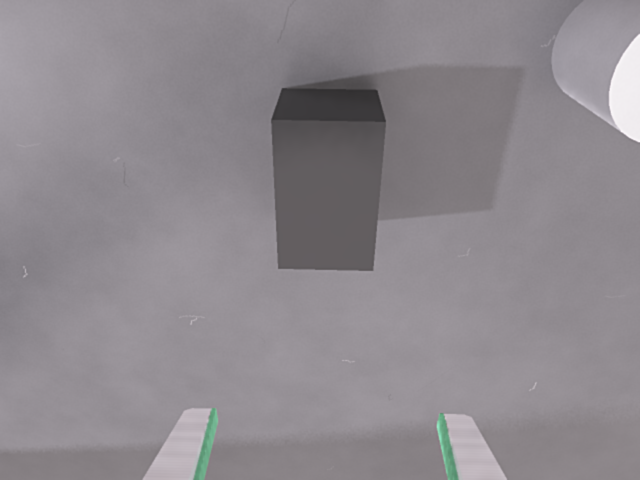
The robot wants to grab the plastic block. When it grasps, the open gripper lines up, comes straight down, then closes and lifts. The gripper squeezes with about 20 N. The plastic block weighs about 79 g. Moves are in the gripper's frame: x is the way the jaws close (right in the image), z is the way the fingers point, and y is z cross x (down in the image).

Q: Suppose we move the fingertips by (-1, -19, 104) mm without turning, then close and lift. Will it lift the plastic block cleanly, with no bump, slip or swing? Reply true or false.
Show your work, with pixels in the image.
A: Open fingertips: (264, 156) and (393, 157)
Their height above the table: 18 mm
Way in: clear.
The fingers overlap it by 21 mm from their tips.
Width at the pads: 37 mm
Once gripped, the pads press on it head-on.
Weight: about 79 g
Center of mass: (327, 179), 9 mm horizontally from the middle of where it's gripped
The pads can hold that.
Answer: true
